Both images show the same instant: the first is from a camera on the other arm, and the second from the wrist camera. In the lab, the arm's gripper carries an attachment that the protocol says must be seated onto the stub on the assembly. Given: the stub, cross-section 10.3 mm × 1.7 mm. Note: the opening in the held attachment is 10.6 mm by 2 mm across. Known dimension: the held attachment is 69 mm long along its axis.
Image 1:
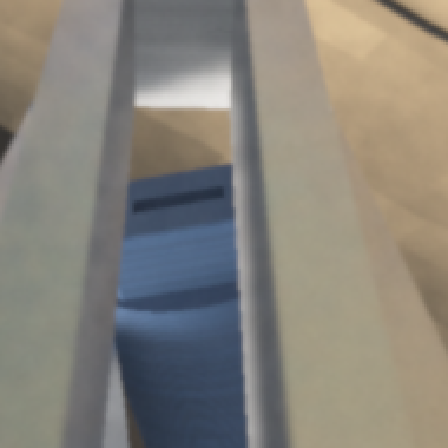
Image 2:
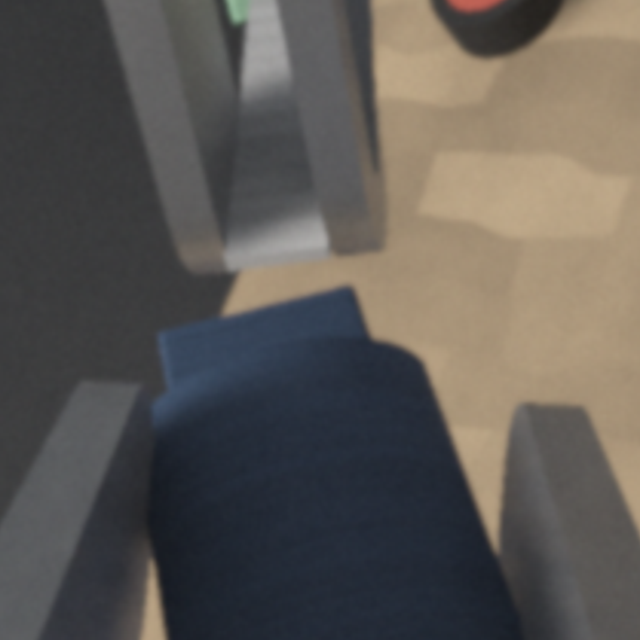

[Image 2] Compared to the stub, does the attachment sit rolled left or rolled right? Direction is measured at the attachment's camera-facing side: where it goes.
right
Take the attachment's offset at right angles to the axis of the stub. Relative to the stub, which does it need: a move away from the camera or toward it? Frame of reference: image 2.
away
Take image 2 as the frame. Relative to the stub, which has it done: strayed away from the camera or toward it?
toward
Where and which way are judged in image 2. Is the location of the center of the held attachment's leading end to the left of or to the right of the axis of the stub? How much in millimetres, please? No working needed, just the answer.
left, 0.7 mm
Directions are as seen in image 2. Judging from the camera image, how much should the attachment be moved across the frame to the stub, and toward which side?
0.7 mm toward the right
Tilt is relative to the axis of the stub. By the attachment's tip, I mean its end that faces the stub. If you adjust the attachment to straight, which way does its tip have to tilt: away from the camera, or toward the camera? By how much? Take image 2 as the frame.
Toward the camera, 6 degrees
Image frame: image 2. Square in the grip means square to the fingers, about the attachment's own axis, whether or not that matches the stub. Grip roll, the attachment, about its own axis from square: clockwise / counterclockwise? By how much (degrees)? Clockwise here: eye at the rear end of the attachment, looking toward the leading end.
counterclockwise, 11°
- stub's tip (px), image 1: (182, 102)
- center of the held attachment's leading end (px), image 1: (178, 199)
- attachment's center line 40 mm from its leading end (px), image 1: (244, 425)
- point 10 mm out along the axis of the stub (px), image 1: (181, 168)
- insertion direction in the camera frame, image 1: [0.01, -0.85, -0.53]
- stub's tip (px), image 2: (277, 259)
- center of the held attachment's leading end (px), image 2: (265, 344)
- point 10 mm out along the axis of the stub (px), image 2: (273, 330)
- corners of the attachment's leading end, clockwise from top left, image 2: (156, 330), (353, 281), (368, 357), (180, 405)
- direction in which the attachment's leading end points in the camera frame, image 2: [-0.20, -0.64, 0.74]
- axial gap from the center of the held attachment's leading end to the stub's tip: 13.3 mm
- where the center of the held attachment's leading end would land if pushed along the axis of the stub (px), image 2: (271, 248)
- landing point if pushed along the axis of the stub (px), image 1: (179, 111)
